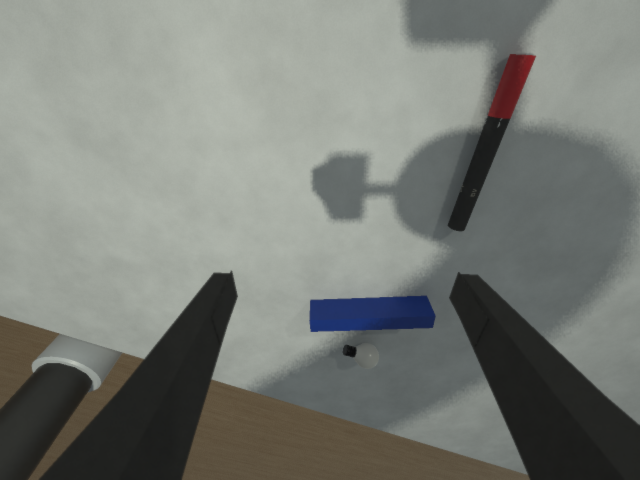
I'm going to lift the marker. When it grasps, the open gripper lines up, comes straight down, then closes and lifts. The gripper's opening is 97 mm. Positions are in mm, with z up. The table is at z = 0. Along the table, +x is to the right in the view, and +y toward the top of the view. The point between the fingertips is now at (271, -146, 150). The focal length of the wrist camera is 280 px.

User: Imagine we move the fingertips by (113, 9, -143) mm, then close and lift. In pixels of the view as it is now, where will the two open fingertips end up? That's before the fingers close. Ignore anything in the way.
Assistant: (409, 163) and (524, 163)

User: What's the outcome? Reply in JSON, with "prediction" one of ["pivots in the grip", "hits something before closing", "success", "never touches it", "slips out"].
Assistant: {"prediction": "success"}

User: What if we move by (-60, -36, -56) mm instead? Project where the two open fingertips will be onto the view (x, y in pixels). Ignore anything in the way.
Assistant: (177, 267) and (318, 267)

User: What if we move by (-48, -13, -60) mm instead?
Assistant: (188, 235) and (337, 236)
